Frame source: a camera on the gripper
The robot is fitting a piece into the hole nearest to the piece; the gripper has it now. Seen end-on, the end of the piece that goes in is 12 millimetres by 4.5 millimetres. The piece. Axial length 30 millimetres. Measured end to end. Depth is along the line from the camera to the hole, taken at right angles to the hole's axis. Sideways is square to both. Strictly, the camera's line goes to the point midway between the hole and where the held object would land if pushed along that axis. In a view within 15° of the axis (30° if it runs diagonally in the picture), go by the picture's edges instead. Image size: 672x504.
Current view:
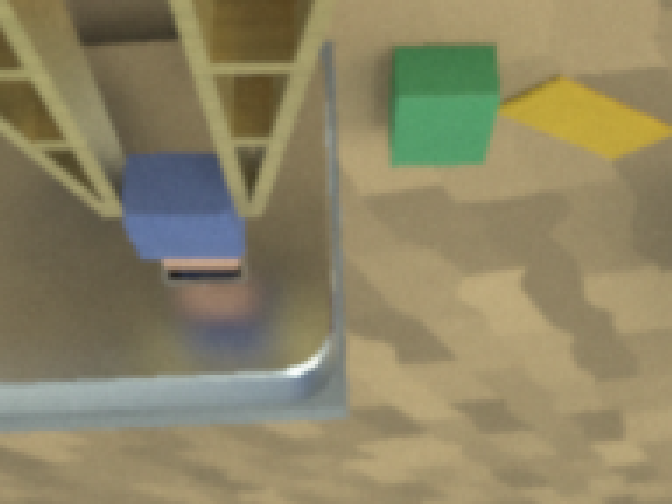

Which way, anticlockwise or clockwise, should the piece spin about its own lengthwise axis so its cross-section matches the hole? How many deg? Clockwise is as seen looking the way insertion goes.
Anticlockwise, 3°
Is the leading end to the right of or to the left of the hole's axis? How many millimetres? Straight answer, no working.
Right, 0.3 mm
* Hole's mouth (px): [204, 265]
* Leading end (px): [202, 255]
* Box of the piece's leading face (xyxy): [165, 242, 239, 268]
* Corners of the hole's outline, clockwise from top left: [168, 253], [241, 249], [242, 277], [168, 280]
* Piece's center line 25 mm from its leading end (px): [180, 196]
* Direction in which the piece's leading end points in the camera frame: [0.00, 0.28, 0.96]
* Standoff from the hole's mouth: 6.2 mm
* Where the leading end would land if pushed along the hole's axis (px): [207, 267]
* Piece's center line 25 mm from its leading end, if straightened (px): [180, 196]
